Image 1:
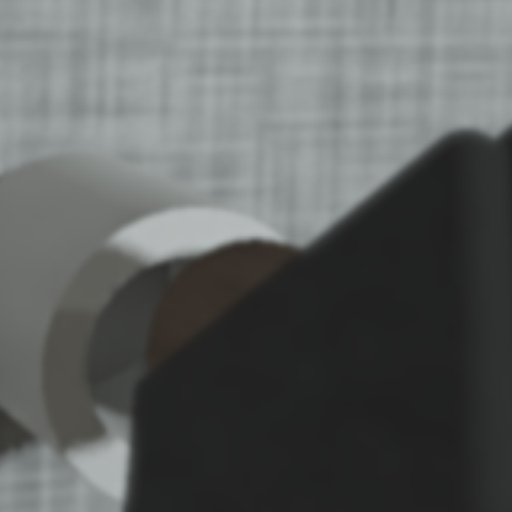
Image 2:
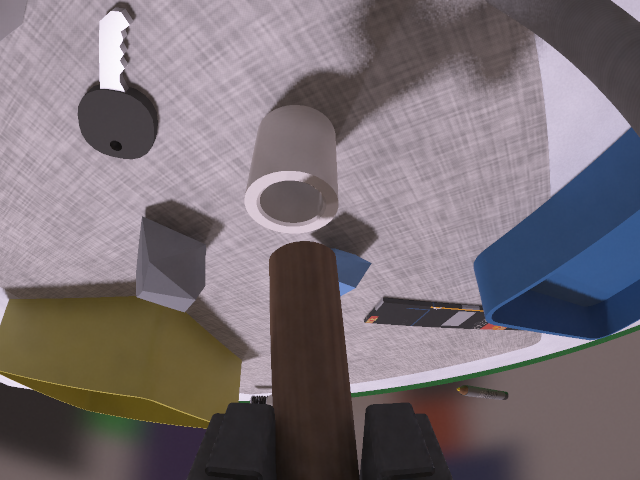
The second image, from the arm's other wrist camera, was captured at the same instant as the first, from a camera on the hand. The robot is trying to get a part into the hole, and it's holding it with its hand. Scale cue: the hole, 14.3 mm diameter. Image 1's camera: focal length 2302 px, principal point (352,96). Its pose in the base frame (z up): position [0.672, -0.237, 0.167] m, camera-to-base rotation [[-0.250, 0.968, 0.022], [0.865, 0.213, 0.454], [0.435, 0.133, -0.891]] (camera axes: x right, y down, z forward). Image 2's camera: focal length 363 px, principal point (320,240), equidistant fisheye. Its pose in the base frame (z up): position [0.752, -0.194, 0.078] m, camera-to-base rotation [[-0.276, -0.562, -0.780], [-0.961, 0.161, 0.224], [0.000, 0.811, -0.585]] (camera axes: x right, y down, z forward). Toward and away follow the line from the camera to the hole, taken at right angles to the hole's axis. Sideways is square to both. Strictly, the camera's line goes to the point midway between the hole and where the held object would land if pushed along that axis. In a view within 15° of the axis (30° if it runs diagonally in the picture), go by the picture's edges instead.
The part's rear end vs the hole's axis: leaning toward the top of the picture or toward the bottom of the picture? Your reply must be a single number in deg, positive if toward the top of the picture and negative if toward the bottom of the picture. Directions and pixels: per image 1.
3
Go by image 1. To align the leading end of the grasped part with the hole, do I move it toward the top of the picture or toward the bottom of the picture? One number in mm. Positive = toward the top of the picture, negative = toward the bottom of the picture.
-2.8
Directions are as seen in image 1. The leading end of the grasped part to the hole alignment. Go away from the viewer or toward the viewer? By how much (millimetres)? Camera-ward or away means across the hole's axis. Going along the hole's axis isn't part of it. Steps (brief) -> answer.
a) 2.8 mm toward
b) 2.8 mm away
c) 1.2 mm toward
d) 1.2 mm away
Image 1: tip at (246,344), hole at (188,359)
Image 2: tip at (302,256), hole at (291,205)
Let g be the gap along the axis, d the offset away from image 1's camera, and s the offset downward in image 1
s ≈ -2.8 mm
In image 1 it looks 2.6 mm out along the axis: 0.44 g + 0.9 d + 0.02 s = 2.6
In image 2 it looks 10.6 mm out along the axis: 0.75 g + 0.04 d - 0.66 s = 10.6
Solving: g = 11.8 mm, d = -2.8 mm
Final answer: b
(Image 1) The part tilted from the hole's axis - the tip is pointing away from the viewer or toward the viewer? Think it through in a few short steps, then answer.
If it were straight, the part would be seen about 27° from end-on
It's seen about 23° from end-on
Its rear end leans 27 - 23 = 4° toward the viewer, so its tip points away from the viewer
Final answer: Away
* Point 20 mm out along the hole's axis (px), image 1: (311,436)
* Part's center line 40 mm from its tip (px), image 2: (316,457)
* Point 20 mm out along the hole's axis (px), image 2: (286,284)
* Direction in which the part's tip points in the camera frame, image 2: [-0.08, -0.84, 0.54]
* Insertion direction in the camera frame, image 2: [0.00, -0.81, 0.58]
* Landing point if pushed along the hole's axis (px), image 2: (303,213)
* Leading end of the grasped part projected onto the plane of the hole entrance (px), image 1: (177,305)
